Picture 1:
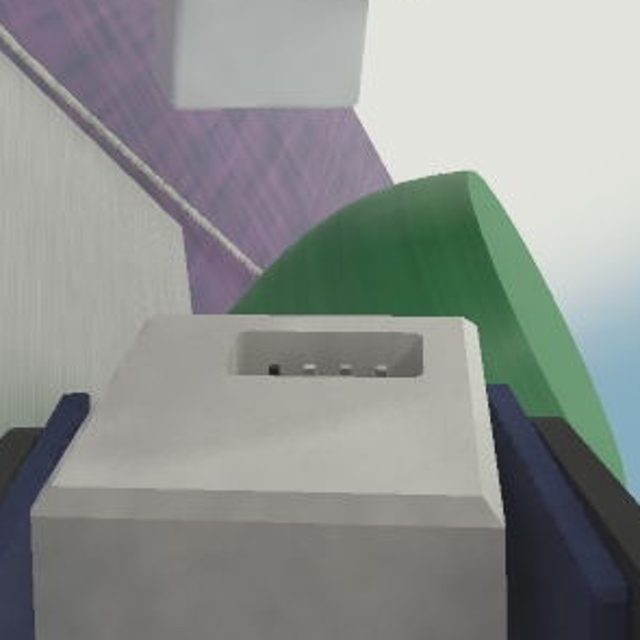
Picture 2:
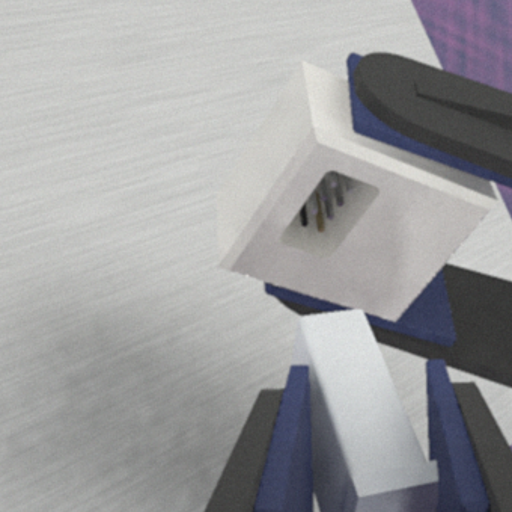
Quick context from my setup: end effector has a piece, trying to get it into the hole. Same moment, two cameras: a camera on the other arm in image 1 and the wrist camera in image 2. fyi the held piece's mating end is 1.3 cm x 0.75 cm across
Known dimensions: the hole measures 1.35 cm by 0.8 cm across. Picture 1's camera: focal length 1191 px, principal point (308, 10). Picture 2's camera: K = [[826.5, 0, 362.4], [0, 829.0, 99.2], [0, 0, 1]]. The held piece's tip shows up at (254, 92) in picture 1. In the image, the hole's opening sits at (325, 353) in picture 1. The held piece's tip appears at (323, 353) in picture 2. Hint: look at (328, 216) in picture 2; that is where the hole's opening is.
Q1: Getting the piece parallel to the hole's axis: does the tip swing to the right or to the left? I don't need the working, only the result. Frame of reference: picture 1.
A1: Right
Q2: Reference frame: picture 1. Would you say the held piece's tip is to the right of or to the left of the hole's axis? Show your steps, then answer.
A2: Tip at (254, 92), hole at (325, 353)
Gap along the axis ≈ 18.2 mm
Pushed straight in, it lands at (261, 349)
Its miss has a component of 64.4 px to the left
Scale that way ≈ 14.36 px/mm
Offset = 64.4 / 14.36 = 4.5 mm
=> Left
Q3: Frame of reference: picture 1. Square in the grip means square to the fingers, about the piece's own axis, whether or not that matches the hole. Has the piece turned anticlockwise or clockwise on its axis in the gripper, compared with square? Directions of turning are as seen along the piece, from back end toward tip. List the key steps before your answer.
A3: Across its tip, its midline runs from (160, 93) to (343, 92)
Square in the fingers, that would run from (164, 98) to (336, 87)
So it's rolled about 10° clockwise
=> Clockwise
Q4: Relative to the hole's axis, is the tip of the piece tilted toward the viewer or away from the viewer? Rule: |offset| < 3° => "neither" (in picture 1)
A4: Away
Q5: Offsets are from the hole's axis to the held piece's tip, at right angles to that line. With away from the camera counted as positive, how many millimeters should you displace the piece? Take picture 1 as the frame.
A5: -1.0 mm
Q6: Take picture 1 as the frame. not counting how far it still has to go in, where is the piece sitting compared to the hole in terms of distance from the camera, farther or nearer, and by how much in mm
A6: farther, 1.0 mm
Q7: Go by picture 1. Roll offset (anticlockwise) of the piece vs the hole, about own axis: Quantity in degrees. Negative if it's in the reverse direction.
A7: 22
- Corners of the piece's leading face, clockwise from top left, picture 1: (150, 76), (327, 76), (361, 109), (170, 111)
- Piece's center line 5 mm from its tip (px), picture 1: (259, 21)
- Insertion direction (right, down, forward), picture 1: [0.02, 0.99, 0.10]
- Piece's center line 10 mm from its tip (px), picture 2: (349, 427)
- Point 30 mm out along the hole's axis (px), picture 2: (363, 423)
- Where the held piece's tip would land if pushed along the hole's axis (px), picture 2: (308, 239)
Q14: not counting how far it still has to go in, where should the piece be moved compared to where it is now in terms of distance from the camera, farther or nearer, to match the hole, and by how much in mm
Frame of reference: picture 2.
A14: nearer, 3.4 mm
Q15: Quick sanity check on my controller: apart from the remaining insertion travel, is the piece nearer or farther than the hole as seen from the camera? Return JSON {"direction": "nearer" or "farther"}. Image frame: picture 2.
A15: {"direction": "farther"}
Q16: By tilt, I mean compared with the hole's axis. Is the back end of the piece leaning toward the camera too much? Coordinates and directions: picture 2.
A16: Yes
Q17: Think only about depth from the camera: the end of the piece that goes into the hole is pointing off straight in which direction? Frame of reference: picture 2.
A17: Away from the camera
